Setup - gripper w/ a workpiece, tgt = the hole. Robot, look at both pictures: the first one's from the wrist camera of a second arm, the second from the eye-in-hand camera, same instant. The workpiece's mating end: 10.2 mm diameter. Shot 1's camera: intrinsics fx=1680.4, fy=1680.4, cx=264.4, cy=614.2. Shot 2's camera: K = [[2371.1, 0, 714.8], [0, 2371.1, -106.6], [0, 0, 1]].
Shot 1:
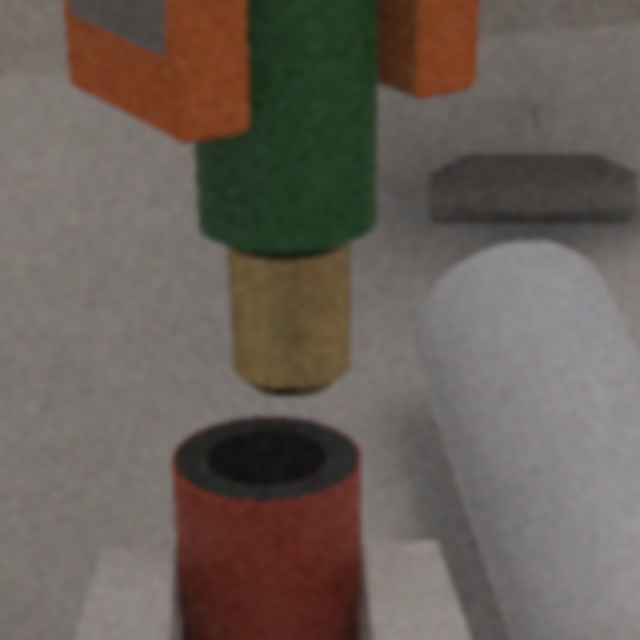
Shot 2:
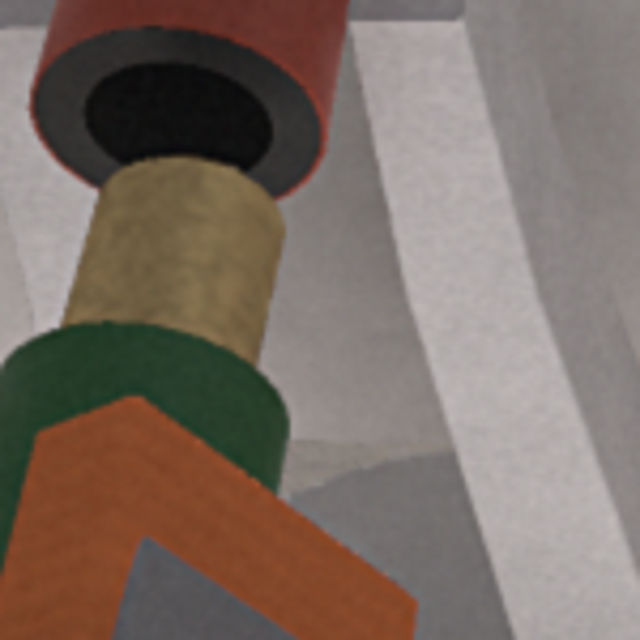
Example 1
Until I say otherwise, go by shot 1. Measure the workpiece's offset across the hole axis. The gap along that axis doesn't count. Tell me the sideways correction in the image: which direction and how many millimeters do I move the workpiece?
Left, 2 mm
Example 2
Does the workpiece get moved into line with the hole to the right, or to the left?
left
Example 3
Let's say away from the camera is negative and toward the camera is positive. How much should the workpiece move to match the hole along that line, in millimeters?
+1 mm
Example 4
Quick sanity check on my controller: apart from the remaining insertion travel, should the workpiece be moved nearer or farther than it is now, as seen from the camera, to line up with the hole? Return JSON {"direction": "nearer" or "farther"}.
{"direction": "nearer"}
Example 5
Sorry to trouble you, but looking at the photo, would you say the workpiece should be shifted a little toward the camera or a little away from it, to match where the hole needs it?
toward
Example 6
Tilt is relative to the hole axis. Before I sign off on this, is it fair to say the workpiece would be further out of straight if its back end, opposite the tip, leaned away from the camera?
Yes
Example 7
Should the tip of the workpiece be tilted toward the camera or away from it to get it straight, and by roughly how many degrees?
Away from the camera, 2°
